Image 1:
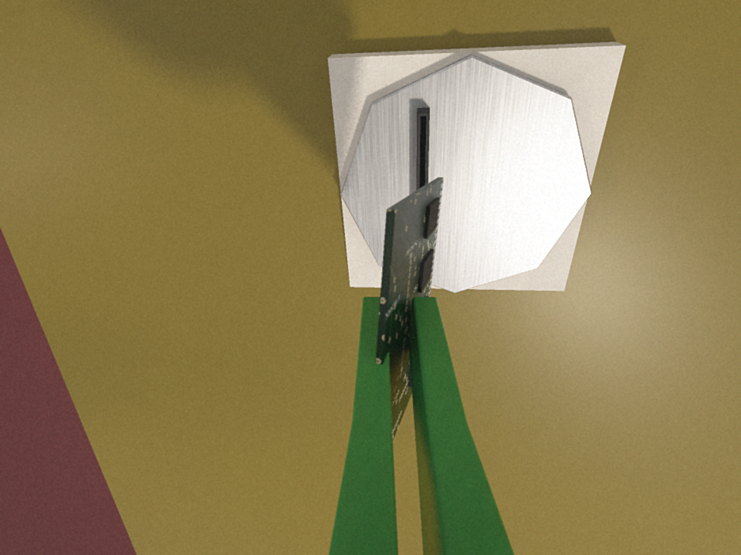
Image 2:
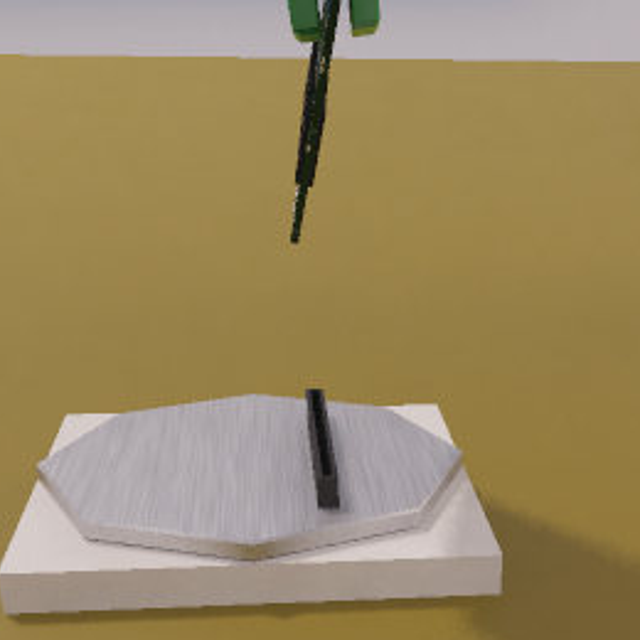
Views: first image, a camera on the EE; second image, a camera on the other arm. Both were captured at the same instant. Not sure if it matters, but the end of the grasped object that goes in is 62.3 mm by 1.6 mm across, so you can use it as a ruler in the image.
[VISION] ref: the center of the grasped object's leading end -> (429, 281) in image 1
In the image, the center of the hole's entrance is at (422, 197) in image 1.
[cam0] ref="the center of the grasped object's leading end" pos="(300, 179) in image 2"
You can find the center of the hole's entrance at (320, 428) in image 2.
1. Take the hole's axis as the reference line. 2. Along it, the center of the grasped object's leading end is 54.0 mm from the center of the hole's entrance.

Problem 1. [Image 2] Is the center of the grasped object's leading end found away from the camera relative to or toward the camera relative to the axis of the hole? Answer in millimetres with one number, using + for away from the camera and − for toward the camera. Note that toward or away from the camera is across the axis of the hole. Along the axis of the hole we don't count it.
3.7
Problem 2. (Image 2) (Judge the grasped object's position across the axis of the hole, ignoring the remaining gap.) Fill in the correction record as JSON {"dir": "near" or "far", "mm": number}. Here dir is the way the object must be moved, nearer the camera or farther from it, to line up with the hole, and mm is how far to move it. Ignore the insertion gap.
{"dir": "near", "mm": 3.7}
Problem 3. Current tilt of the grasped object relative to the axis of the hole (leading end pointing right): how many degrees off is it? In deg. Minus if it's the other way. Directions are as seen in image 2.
-12
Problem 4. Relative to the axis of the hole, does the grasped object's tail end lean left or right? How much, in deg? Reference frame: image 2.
12° right
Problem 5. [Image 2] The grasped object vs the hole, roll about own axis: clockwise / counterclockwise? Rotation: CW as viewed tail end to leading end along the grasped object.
Clockwise
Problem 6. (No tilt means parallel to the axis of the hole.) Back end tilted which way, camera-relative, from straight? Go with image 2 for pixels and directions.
Toward the camera.
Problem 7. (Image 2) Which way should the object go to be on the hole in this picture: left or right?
right
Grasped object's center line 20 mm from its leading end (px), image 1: (415, 305)
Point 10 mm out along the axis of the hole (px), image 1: (421, 207)
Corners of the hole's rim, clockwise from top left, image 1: (420, 117), (426, 117), (423, 262), (418, 262)
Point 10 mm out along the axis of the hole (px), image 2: (319, 386)
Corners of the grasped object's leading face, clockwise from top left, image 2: (302, 126), (309, 128), (298, 242), (290, 240)
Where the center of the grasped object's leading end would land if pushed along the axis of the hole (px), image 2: (308, 423)
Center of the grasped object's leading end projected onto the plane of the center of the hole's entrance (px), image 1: (428, 205)
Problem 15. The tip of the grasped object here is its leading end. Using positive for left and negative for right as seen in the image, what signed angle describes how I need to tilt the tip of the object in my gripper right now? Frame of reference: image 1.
11°
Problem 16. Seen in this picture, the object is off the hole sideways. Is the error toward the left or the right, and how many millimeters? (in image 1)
Toward the right, 2.7 mm
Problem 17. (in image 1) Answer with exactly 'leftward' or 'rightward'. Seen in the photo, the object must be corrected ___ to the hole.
leftward
